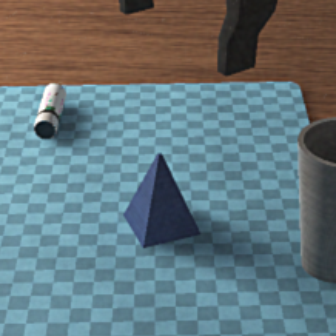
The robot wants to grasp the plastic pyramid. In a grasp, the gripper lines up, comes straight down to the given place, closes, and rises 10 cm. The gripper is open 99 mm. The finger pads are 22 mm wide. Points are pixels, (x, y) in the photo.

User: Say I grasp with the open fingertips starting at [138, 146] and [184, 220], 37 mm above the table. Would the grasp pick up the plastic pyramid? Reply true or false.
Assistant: true
